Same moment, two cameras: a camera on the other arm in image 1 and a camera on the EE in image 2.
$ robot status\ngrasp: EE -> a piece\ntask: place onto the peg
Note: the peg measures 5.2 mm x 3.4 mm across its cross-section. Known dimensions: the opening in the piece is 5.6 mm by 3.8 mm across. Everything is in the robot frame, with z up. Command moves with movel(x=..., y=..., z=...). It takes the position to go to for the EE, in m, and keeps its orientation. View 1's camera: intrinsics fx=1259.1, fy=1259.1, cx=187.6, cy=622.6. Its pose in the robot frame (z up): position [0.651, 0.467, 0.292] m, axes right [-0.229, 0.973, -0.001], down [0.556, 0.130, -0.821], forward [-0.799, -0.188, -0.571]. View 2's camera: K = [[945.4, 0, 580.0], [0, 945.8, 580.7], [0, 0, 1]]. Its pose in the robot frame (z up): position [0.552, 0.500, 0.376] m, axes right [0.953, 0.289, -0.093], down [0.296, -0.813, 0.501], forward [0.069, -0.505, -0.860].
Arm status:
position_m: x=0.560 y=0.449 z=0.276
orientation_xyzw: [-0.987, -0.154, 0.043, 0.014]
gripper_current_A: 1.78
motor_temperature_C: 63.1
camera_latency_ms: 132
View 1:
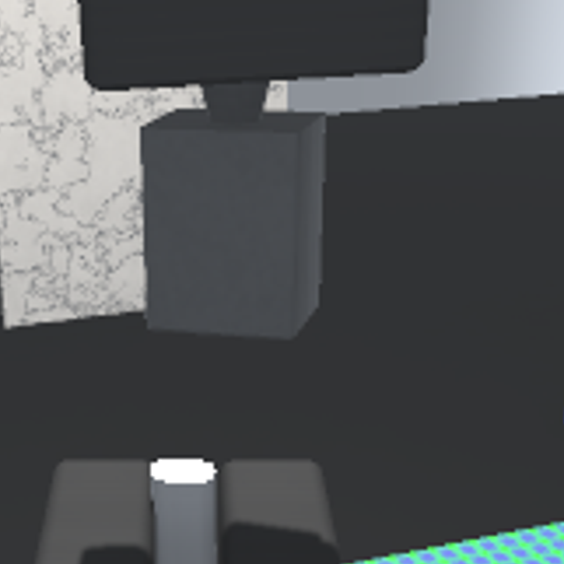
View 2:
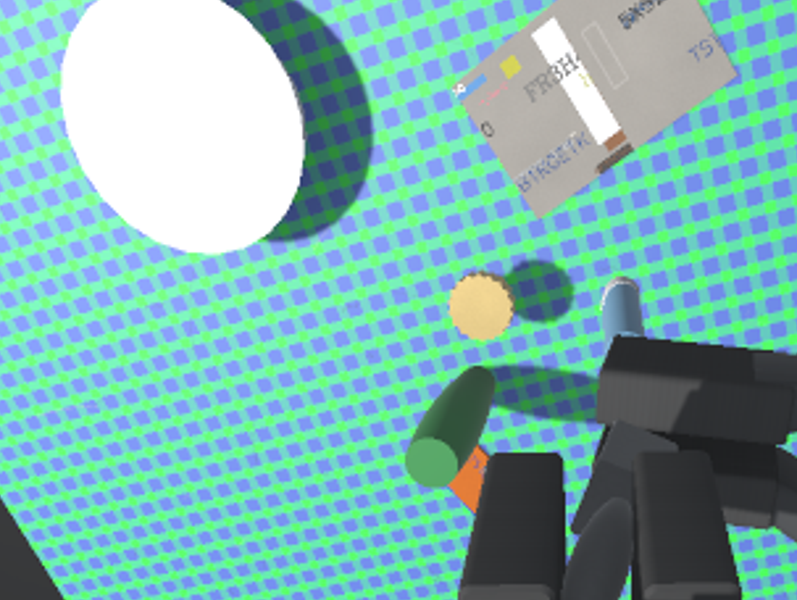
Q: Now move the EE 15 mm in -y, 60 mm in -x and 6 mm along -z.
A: movel(x=0.500, y=0.434, z=0.270)

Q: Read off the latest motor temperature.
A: 63.1 C

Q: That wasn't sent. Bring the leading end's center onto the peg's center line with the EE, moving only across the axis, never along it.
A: movel(x=0.562, y=0.445, z=0.276)
